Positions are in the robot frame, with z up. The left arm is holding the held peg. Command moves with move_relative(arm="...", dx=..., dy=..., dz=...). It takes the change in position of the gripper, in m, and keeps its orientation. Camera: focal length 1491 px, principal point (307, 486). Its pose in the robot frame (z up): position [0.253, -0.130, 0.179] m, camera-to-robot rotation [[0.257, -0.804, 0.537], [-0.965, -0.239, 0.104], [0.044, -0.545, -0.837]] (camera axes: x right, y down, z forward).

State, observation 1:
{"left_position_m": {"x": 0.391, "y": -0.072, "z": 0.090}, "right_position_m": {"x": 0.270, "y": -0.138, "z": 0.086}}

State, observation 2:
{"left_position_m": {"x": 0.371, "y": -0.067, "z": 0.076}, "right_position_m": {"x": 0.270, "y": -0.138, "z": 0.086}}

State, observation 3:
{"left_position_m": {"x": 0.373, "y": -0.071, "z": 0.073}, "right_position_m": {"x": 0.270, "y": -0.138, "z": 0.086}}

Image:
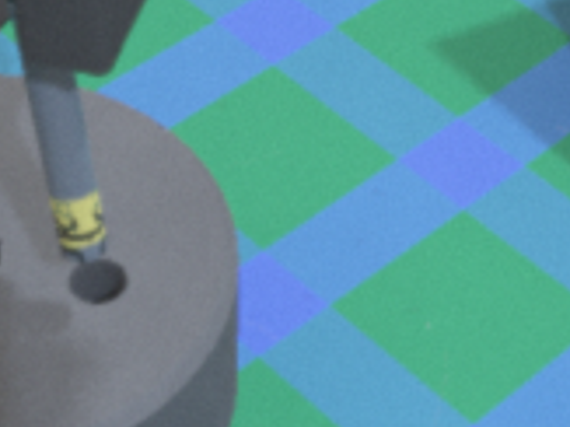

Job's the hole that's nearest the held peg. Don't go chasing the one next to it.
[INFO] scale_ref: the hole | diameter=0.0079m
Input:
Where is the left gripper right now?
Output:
{"x": 0.373, "y": -0.071, "z": 0.073}
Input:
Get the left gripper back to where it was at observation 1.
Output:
move_relative(arm="left", dx=0.018, dy=-0.001, dz=0.017)
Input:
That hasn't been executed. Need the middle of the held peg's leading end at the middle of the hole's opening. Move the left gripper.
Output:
move_relative(arm="left", dx=0.005, dy=0.001, dz=-0.011)
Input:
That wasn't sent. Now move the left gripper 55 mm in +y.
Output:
move_relative(arm="left", dx=0.000, dy=0.055, dz=0.000)
